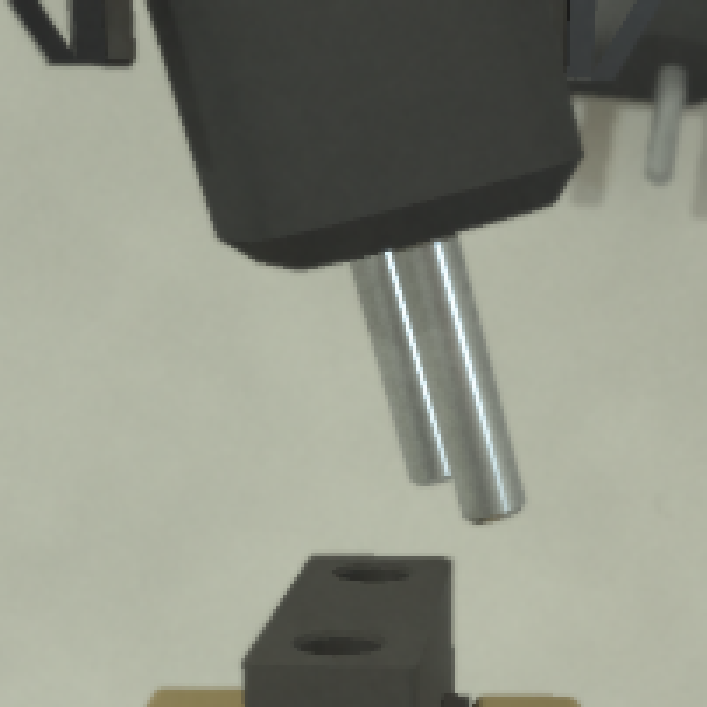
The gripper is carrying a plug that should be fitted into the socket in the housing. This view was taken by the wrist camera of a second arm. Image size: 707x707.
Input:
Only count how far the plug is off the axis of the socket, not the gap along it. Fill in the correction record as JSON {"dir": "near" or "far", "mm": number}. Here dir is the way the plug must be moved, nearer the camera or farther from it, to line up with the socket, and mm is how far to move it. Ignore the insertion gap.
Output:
{"dir": "near", "mm": 6.2}
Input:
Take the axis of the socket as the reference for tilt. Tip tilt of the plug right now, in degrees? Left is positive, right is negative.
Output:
-15°
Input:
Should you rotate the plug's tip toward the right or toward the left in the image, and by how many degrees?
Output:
Toward the left, 15°
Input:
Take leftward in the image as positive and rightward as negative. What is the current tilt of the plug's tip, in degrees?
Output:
-15°
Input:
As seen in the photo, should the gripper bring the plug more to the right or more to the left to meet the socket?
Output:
It should bring it more to the left.
